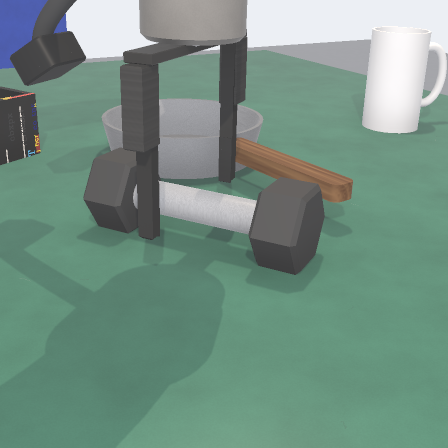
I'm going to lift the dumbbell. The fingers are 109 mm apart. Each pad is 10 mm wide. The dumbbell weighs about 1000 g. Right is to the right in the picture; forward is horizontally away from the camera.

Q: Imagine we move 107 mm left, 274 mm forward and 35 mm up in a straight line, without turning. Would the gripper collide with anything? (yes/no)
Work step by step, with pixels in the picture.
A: Path of the gripper's tip: (192, 205) to (102, 76)
Height above the table: 33 mm to 68 mm
After 72 mm, a finger hits the dumbbell at (120, 183).
Answer: yes
